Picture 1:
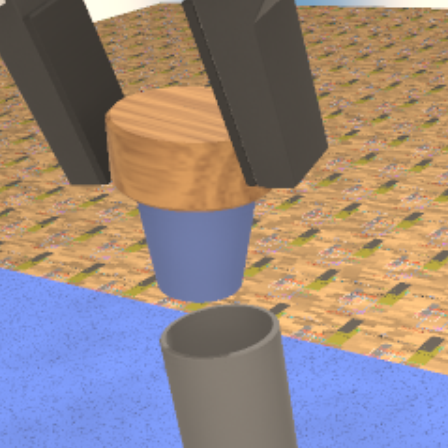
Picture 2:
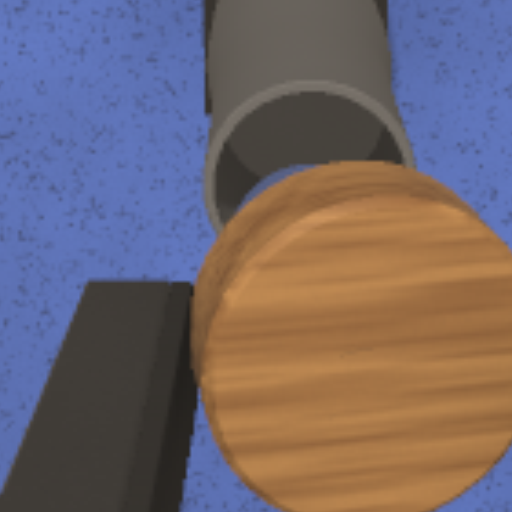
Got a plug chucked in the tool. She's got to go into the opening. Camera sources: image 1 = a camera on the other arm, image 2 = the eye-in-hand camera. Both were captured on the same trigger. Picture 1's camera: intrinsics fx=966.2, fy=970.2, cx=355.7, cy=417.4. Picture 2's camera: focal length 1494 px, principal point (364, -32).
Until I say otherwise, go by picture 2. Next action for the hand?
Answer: Swing the plug's tail end 9° left, pivoting on its tip. Shift the plug 1.2 mm right and 2.4 mm to the near side. Then slide it straight in.
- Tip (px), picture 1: (200, 281)
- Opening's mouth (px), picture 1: (219, 329)
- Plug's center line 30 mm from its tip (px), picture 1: (194, 154)
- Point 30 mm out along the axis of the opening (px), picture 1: (197, 208)
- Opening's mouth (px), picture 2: (310, 185)
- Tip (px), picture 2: (305, 238)
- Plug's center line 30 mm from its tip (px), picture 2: (359, 333)
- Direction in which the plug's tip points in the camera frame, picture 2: [-0.23, -0.16, 0.96]
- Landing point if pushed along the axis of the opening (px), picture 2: (303, 203)
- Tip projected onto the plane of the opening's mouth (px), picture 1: (210, 334)
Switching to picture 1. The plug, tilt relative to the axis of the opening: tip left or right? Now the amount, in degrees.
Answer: Left, 8°
